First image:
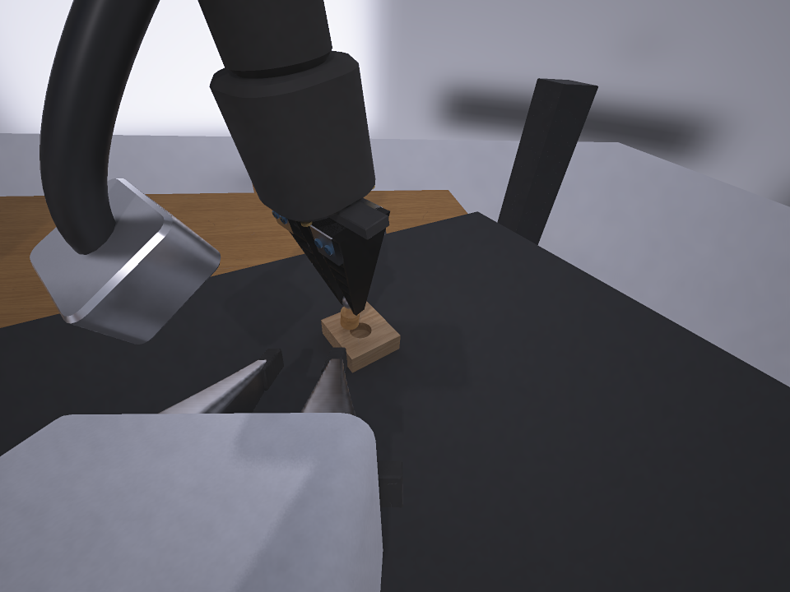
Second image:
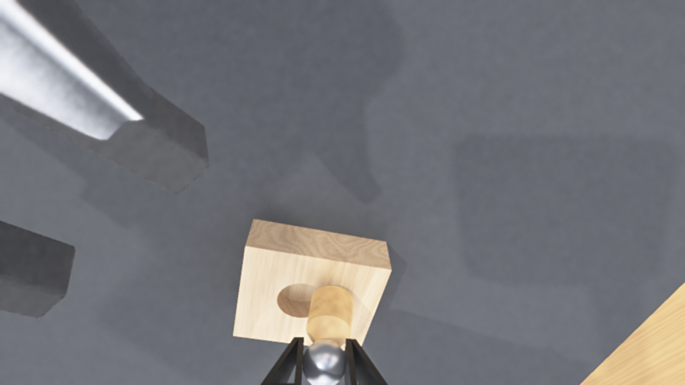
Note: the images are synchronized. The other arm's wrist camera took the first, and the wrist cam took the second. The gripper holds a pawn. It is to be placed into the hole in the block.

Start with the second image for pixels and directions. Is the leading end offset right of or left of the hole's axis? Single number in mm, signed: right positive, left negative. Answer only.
10.2
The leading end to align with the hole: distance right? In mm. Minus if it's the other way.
-10.2
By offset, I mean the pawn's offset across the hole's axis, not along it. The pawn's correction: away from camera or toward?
Away from the camera.
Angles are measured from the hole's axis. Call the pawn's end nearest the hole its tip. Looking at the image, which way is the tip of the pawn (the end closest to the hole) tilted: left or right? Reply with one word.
right
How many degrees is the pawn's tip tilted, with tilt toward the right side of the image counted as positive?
6°
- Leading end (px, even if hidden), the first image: [349, 323]
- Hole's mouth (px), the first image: [360, 330]
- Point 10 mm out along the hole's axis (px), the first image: [360, 320]
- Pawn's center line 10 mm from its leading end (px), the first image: [350, 314]
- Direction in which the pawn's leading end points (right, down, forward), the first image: [-0.14, 0.72, 0.68]
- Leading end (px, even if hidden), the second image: [332, 299]
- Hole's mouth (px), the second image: [301, 301]
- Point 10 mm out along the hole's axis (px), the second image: [299, 326]
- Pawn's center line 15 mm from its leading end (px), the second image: [327, 338]
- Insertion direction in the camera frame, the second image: [-0.03, -0.51, 0.86]
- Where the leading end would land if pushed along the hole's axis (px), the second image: [332, 298]
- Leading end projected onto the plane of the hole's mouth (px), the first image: [349, 324]
